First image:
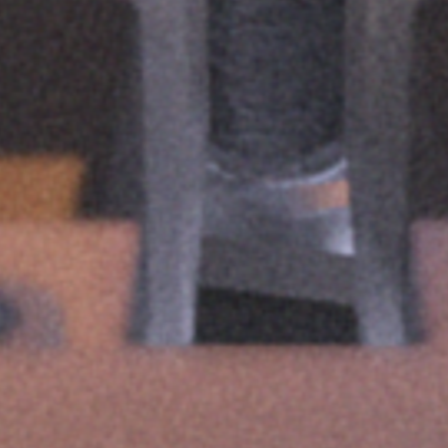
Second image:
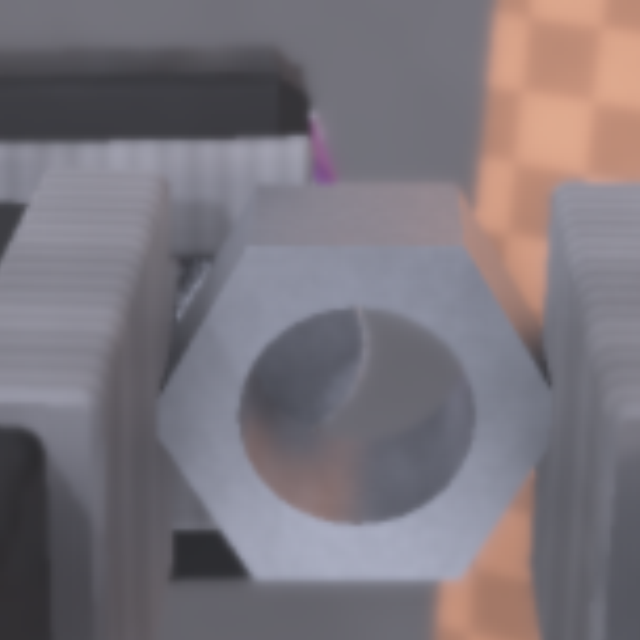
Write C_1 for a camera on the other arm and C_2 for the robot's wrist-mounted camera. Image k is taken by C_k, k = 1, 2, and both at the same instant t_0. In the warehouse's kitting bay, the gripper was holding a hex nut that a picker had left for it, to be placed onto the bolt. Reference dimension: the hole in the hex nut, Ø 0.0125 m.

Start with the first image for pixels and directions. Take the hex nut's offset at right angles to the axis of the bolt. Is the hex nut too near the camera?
No

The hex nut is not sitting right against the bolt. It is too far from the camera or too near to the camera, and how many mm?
Too far from the camera, by 5.0 mm.

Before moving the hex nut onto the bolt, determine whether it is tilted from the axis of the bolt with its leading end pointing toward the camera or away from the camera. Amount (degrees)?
Away, 4°

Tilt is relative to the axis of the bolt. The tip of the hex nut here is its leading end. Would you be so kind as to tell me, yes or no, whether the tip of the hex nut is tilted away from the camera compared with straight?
Yes

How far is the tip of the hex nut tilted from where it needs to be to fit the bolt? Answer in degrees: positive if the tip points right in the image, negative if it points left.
+10°

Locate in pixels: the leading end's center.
[288, 141]

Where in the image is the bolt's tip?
[277, 145]

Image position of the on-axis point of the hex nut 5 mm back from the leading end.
[276, 198]

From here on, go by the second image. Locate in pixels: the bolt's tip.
[271, 346]

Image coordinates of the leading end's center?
[358, 340]

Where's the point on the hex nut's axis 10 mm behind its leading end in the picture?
[357, 416]

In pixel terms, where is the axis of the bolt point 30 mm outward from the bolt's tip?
[285, 505]

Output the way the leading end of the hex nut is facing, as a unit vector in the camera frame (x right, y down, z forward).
[-0.01, -0.32, 0.95]

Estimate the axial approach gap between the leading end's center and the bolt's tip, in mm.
2.8 mm

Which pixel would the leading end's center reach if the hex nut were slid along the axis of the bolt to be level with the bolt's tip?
[355, 329]

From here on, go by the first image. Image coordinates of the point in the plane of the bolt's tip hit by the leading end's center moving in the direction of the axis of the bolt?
[288, 110]
